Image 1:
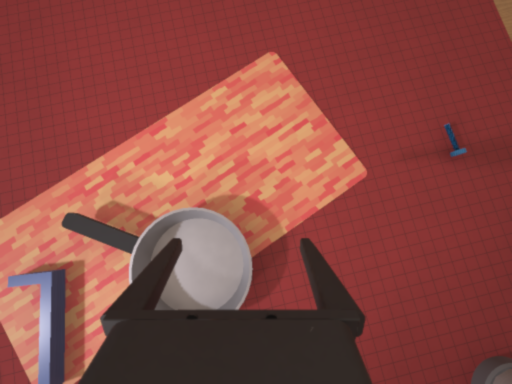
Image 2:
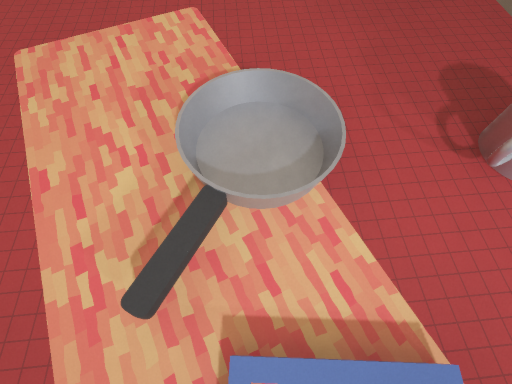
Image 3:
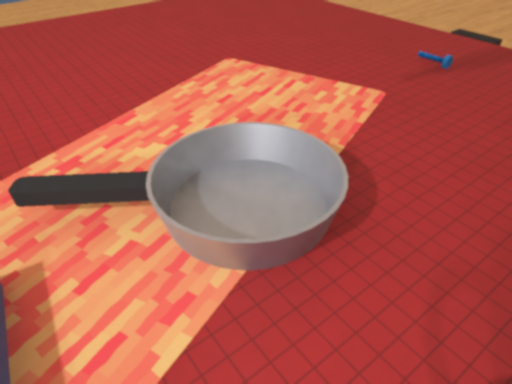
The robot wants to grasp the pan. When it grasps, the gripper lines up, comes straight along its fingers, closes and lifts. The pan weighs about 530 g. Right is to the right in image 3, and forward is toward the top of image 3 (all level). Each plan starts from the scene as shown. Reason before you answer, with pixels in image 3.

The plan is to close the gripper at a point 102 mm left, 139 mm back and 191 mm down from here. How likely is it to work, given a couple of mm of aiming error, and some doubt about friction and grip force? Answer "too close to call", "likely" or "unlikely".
Open fingertips: (117, 296) and (231, 256)
Their height above the table: -3 mm
Way in: a finger hits the pan at (251, 241).
Answer: unlikely

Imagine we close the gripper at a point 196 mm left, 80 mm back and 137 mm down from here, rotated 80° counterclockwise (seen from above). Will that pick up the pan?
Open fingertips: (63, 140) and (47, 204)
Their height above the table: 51 mm
Way in: clear.
Between the pads: nothing. They close 16 mm short of it.
Answer: No
